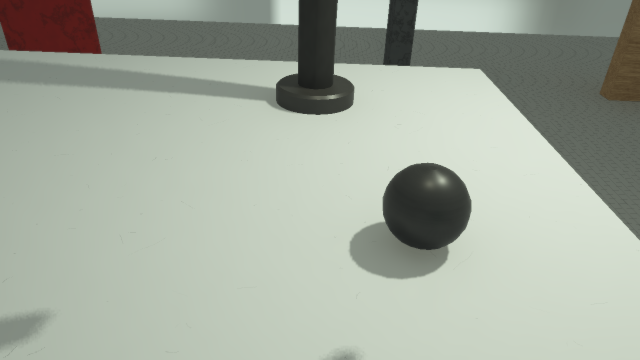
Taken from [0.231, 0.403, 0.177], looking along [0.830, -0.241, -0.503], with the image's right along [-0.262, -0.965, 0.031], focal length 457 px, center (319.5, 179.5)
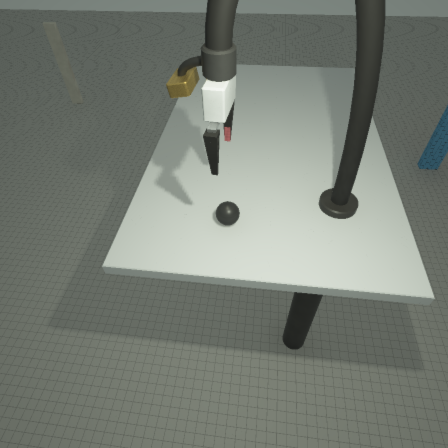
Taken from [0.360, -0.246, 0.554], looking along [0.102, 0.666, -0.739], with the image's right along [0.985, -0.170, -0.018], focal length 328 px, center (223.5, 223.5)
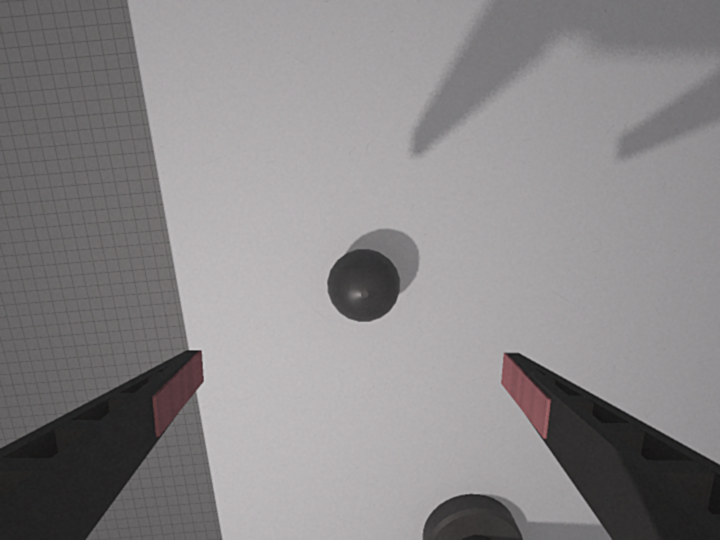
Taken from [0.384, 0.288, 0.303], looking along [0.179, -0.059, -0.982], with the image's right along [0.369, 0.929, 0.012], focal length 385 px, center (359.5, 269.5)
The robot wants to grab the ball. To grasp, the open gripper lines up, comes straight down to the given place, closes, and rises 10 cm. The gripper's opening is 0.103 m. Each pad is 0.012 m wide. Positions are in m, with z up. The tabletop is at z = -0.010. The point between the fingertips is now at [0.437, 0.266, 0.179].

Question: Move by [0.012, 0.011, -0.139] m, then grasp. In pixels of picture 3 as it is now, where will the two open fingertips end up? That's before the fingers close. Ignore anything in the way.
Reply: [301, 288] and [448, 290]

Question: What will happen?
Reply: It slips out of the fingers as they lift.
